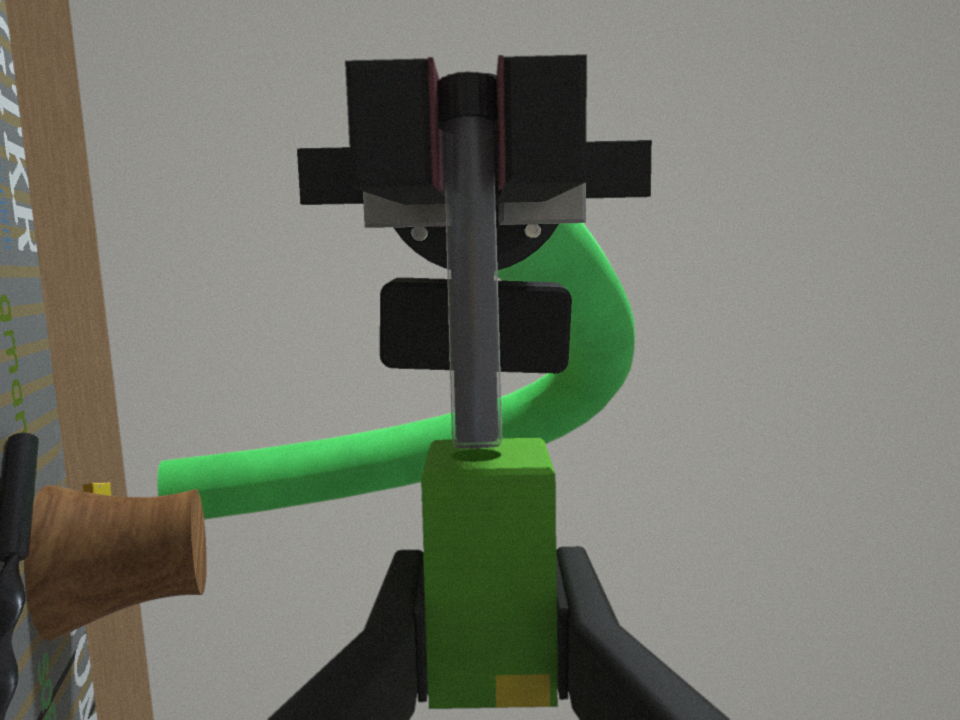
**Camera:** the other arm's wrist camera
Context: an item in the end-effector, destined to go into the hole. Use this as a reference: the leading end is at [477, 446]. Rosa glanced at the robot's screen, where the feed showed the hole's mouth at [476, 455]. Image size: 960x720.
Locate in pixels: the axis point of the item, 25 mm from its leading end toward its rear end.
[473, 293]
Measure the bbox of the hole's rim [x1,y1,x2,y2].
[450, 448, 501, 461]
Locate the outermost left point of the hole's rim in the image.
[450, 455]
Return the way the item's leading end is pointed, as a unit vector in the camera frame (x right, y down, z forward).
[0.03, 1.00, -0.02]
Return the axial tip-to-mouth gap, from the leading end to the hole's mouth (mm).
4.4
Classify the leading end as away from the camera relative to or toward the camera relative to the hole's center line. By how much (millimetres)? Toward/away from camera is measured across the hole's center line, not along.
11.1 mm toward
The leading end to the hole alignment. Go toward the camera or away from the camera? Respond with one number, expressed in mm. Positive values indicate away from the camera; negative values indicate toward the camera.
+11.1
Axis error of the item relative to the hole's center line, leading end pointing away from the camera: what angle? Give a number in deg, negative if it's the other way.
-9
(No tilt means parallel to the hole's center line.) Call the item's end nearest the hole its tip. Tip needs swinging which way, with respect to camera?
Away from the camera.
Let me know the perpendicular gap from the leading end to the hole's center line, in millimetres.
11.1
